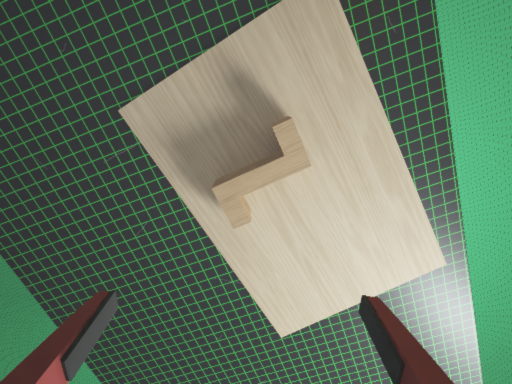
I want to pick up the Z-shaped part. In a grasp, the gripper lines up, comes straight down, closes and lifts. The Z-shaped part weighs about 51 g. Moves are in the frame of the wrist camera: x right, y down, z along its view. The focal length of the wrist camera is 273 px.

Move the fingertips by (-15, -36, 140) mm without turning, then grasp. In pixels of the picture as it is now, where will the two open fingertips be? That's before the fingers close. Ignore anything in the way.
(177, 201) and (287, 204)

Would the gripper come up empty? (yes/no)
yes
